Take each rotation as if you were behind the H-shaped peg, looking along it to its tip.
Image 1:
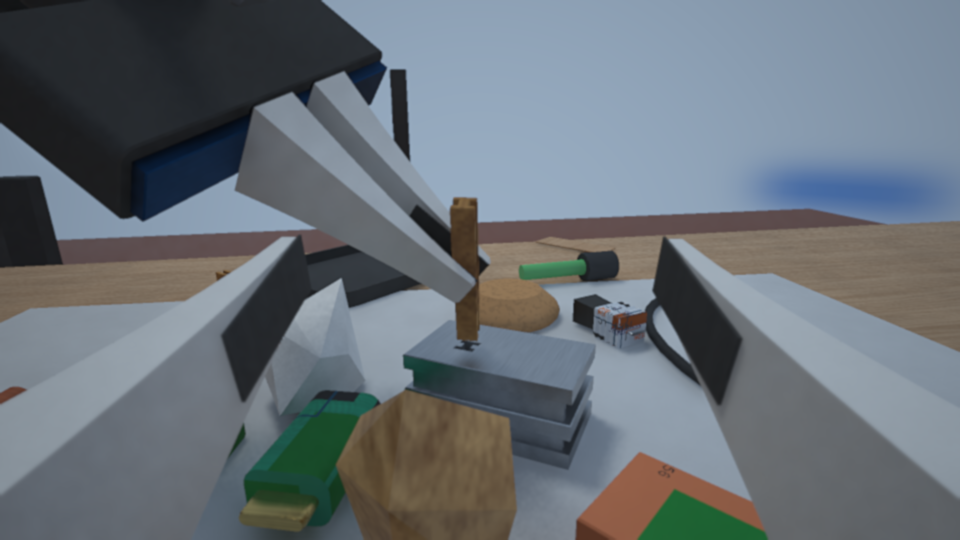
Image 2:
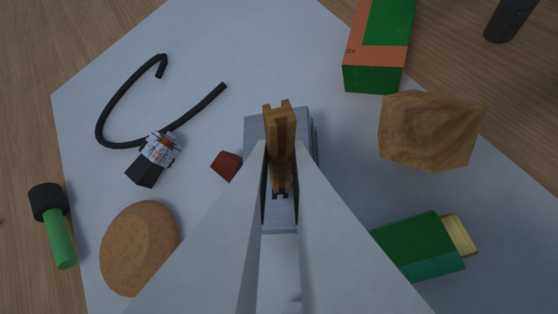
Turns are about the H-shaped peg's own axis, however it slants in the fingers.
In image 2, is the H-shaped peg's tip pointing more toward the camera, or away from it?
Away
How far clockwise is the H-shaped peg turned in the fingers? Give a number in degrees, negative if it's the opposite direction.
-17
